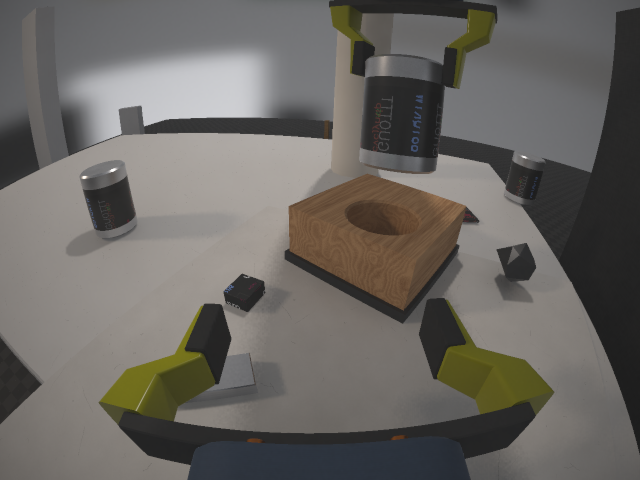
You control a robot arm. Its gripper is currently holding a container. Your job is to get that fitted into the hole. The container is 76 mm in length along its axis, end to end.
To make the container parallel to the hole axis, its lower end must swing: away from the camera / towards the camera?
Away
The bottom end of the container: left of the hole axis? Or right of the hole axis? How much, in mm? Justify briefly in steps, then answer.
Lower end at (397, 166), hole at (383, 215)
Gap along the axis ≈ 41.1 mm
Pushed straight in, it lands at (390, 217)
Its miss has a component of 6.9 px right
Scale that way ≈ 1.28 px/mm
Offset = 6.9 / 1.28 = 5.4 mm
Final answer: Right, 5.4 mm
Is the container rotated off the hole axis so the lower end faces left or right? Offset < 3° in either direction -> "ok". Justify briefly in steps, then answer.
Lower end at (397, 166)
50 mm back along its center line: (403, 97)
If it were straight, that would be at (405, 97)
The difference has a component of 1.2 px left
At about 1.46 px/mm, that's 1.2 / 1.46 = 0.8 mm
Its back end leans asin(0.8 / 50) = 1° that way, so its lower end points right
Final answer: ok
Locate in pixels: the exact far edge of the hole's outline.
(385, 201)
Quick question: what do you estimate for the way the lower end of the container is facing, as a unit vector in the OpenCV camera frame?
[-0.05, 0.92, 0.39]
